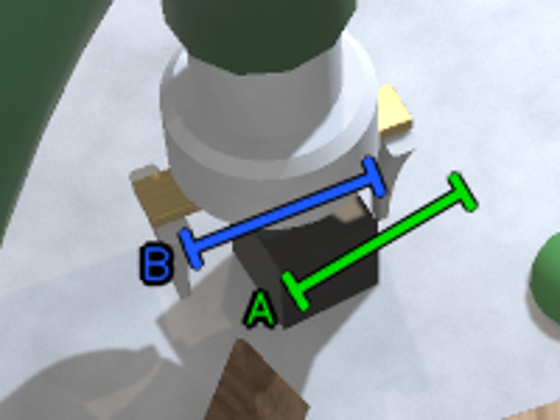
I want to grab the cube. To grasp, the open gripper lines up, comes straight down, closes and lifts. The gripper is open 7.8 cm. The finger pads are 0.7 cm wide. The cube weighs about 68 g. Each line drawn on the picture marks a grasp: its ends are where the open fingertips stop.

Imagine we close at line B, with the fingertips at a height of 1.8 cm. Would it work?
Yes
